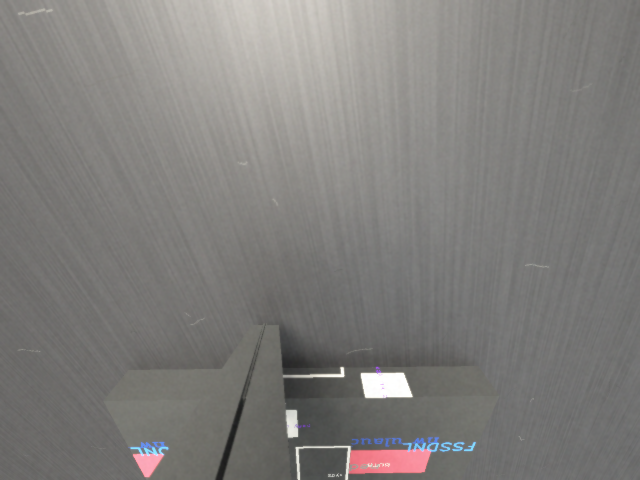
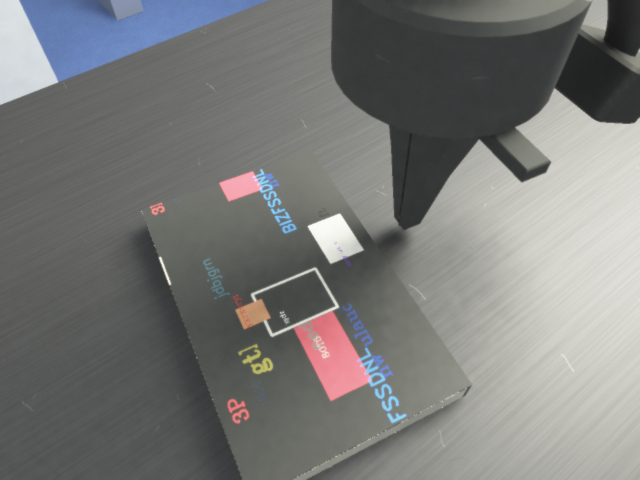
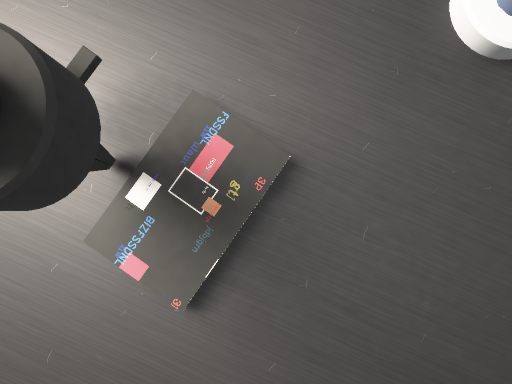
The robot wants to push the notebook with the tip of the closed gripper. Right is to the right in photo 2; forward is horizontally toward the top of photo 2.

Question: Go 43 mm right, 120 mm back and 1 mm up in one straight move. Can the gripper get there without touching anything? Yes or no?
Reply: Yes
